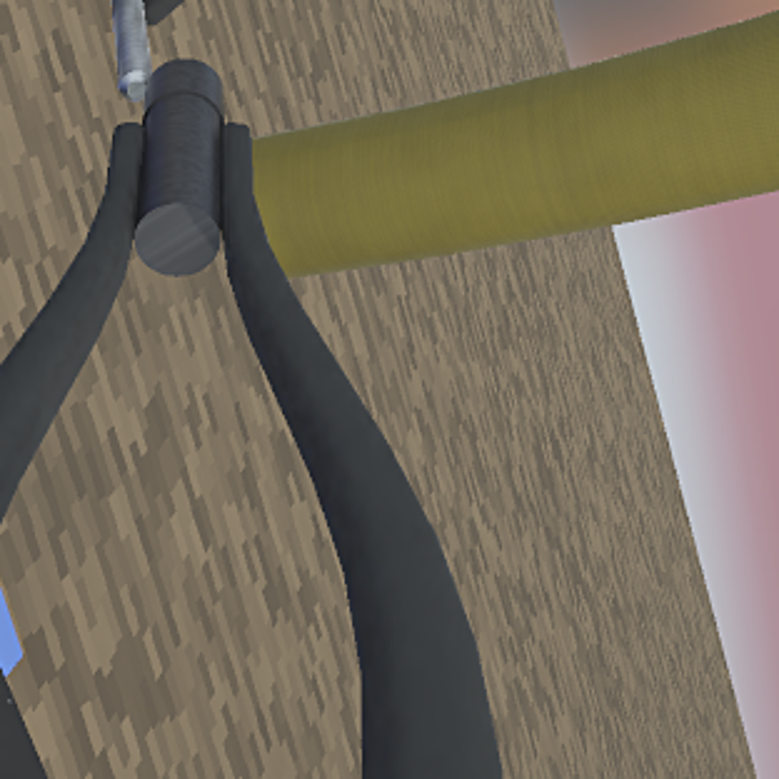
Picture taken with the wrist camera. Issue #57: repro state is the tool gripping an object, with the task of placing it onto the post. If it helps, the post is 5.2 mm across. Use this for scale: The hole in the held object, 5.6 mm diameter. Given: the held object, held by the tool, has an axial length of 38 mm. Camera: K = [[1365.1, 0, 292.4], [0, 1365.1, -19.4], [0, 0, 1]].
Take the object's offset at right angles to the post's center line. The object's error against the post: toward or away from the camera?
Away

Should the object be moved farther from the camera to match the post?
No

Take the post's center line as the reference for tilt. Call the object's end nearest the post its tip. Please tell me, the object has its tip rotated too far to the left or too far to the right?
Too far to the right.

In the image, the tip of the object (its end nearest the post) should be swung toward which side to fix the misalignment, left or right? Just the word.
left

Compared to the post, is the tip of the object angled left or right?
Right.

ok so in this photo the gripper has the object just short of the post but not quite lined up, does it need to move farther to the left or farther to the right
farther to the left
